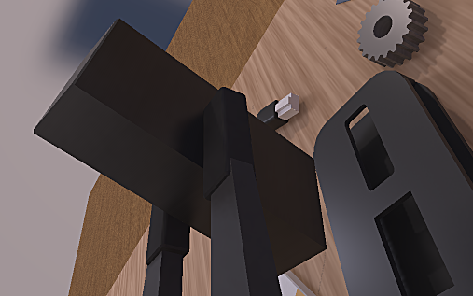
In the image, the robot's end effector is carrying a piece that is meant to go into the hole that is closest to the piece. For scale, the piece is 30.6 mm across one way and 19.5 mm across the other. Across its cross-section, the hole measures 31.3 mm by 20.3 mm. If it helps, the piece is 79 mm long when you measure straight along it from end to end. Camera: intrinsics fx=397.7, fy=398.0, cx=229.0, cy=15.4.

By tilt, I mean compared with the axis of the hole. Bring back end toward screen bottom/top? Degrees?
Toward screen bottom, 13.4°
